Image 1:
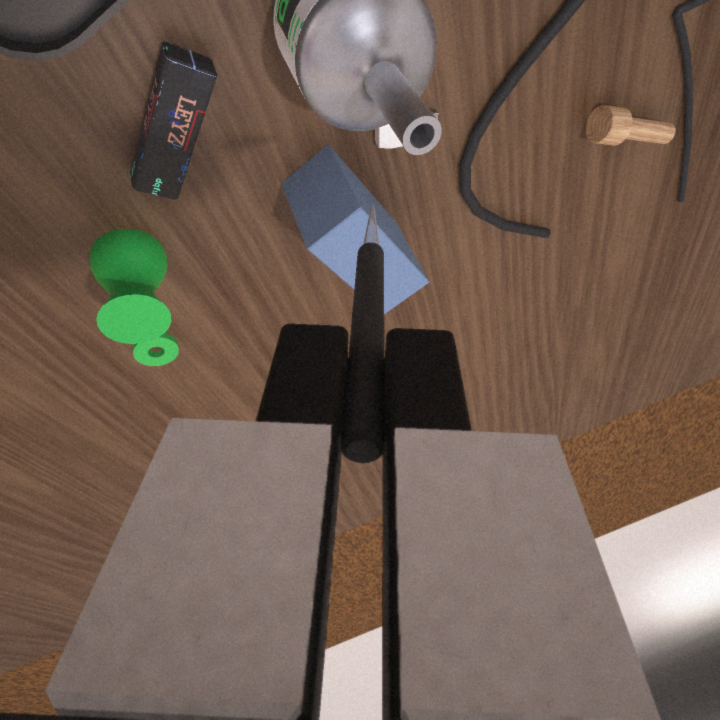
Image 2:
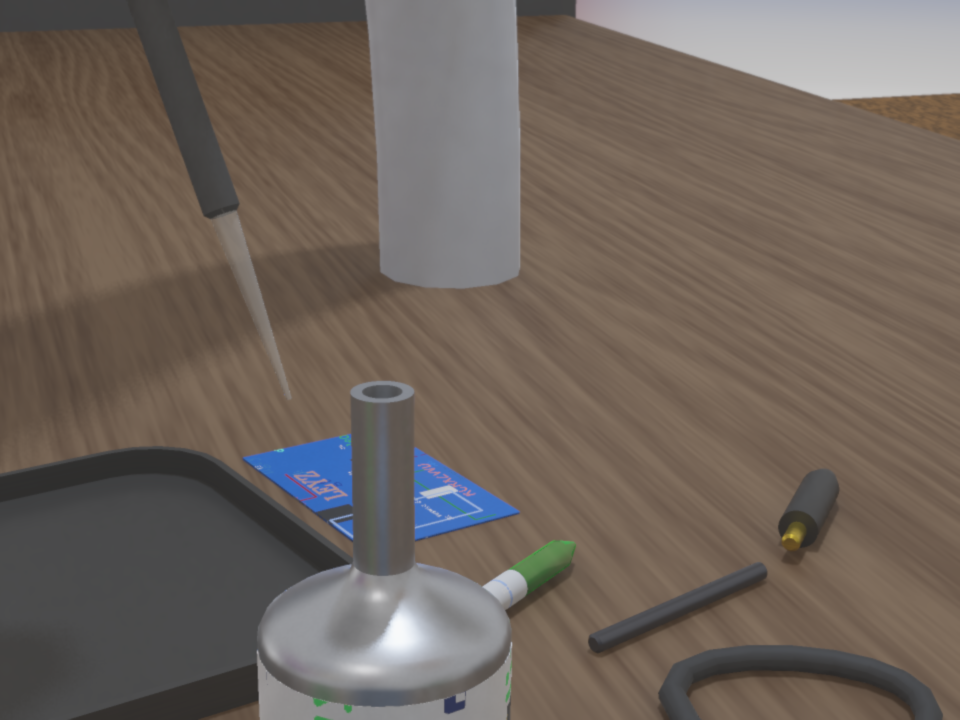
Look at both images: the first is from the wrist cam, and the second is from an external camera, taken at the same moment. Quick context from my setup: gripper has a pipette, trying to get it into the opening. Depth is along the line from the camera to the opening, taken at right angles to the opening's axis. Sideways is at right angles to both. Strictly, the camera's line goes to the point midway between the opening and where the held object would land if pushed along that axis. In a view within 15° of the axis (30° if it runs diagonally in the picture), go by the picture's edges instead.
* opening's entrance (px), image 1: x=422, y=136
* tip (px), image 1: x=372, y=205
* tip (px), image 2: x=289, y=399
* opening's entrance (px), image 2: x=382, y=391
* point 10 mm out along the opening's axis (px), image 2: x=381, y=344
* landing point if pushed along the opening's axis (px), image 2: x=290, y=425
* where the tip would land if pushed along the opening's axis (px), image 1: x=367, y=195
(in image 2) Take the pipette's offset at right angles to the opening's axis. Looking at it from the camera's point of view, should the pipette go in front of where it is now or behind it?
behind
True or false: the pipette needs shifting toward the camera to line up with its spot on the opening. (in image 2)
False
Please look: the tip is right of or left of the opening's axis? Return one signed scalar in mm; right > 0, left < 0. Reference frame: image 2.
-18.1
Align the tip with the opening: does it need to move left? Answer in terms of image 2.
no
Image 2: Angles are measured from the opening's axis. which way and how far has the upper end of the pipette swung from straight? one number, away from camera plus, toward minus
+18°
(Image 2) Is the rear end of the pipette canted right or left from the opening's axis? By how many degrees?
left, 18 degrees
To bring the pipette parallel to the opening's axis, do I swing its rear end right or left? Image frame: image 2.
right
